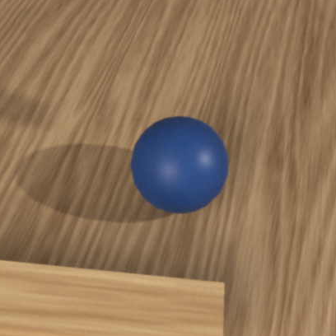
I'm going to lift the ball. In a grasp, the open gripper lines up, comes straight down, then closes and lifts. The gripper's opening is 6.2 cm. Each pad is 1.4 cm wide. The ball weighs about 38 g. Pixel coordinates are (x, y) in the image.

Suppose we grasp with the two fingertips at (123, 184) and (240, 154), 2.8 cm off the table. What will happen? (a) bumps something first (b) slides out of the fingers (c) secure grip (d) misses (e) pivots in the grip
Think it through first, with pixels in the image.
Way in: clear.
The fingers overlap it by 2.2 cm from their tips.
Width at the pads: 4.8 cm
Once gripped, the pads press on it about 10° from head-on.
Weight: about 38 g
Center of mass: (179, 164), 0.6 cm horizontally from the middle of where it's gripped
The pads can hold that.
Answer: c
